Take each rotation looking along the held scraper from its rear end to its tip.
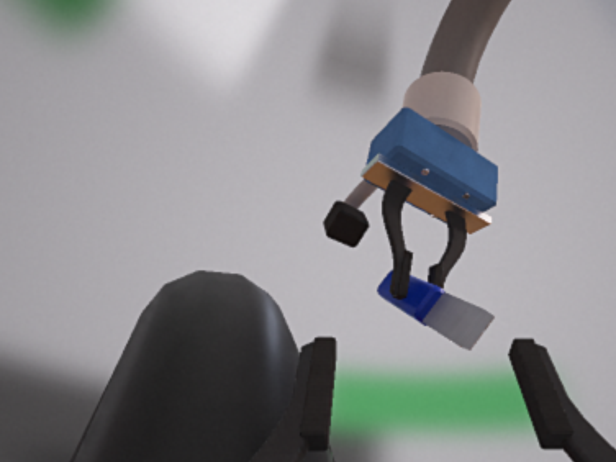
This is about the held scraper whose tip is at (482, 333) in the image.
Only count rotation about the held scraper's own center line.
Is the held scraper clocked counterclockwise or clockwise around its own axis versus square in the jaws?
counterclockwise
